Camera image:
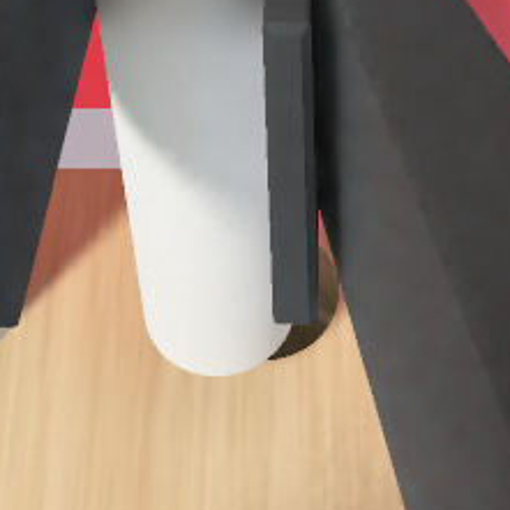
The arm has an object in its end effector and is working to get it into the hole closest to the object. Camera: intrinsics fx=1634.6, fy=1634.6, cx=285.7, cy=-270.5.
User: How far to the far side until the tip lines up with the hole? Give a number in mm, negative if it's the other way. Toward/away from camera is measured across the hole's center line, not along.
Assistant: 4.4
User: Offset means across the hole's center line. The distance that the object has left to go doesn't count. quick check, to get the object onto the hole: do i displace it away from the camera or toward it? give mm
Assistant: away from the camera, 4.4 mm
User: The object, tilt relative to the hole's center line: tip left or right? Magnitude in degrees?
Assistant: Left, 0.5°
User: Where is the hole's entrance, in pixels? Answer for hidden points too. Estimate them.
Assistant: [265, 290]
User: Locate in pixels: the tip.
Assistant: [219, 304]
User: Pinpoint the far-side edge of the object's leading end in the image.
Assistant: [214, 237]
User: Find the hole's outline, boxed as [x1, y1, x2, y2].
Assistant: [192, 225, 338, 359]
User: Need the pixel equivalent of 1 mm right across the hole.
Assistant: 10.6
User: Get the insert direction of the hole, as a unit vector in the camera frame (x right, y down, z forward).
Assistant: [0.03, 0.75, 0.66]
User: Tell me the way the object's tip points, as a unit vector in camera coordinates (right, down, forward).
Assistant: [0.02, 0.75, 0.66]
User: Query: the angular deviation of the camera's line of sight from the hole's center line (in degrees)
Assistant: 30.0°
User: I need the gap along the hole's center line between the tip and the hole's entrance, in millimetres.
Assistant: 6.2 mm
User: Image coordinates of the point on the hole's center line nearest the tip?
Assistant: [262, 254]
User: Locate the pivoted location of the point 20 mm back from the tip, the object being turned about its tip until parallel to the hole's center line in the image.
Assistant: [205, 176]
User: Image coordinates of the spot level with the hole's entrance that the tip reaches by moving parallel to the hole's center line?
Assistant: [223, 339]
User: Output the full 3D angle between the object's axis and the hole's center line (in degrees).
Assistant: 0.5°
